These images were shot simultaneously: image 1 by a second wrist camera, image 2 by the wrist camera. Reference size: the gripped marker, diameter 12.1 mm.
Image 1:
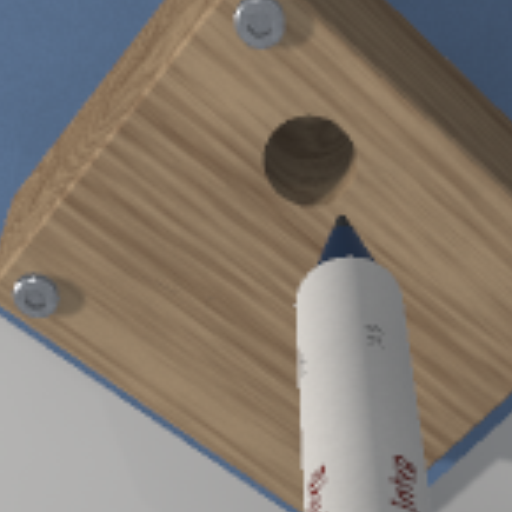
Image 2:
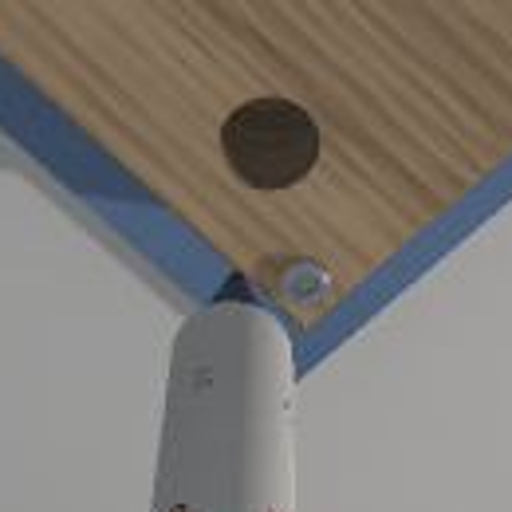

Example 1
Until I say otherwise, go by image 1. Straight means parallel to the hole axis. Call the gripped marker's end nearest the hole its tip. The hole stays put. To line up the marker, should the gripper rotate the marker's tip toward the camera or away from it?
Rotate the tip 2° away from the camera.
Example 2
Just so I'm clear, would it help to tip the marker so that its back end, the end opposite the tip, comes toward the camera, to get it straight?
Yes
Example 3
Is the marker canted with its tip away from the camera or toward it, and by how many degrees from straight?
Tip toward the camera, 2°
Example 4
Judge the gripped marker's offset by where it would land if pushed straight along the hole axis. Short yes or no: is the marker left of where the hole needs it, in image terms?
No
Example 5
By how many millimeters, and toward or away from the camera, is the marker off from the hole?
4.9 mm toward the camera.
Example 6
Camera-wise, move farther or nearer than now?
Farther
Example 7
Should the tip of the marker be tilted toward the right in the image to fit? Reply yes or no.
yes
